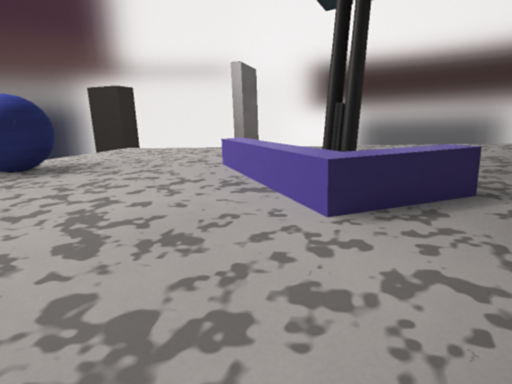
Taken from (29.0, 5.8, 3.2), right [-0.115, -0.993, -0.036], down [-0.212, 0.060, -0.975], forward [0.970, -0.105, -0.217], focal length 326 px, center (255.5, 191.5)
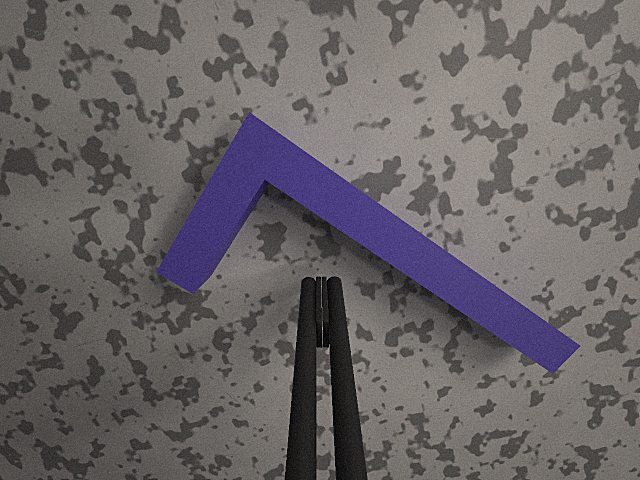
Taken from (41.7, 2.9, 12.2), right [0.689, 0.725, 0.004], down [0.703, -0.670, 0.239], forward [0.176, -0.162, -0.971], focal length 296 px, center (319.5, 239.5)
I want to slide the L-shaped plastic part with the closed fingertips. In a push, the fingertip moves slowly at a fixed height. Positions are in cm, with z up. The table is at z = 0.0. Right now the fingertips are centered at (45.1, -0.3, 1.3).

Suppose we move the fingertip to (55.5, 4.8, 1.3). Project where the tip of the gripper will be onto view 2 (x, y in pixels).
(574, 375)

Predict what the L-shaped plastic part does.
It slides along with almost no turn.

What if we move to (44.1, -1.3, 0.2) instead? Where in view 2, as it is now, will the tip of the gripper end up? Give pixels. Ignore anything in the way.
(286, 276)

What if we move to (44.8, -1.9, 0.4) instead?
(288, 298)
